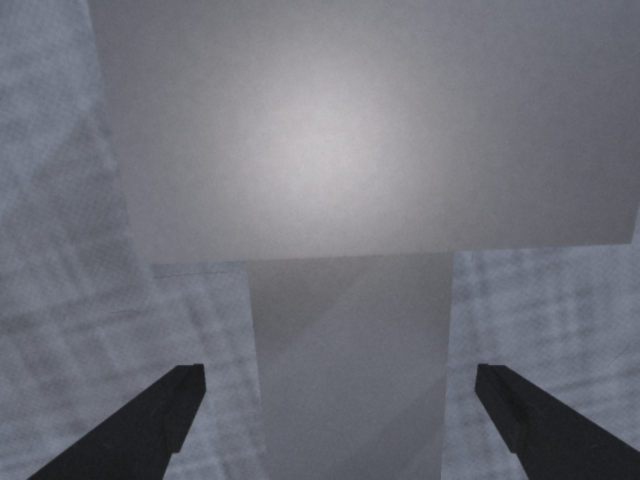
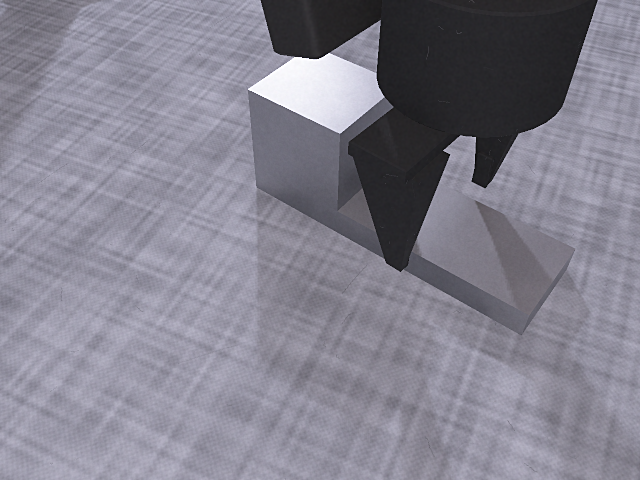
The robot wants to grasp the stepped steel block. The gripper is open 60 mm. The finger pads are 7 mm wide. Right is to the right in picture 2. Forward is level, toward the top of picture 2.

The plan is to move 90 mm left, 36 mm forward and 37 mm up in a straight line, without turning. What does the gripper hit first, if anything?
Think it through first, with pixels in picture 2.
Path of the gripper's tip: [441, 221] to [232, 100]
Height above the table: 18 mm to 55 mm
After 40 mm, a finger hits the stepped steel block at [396, 86].
Answer: The stepped steel block
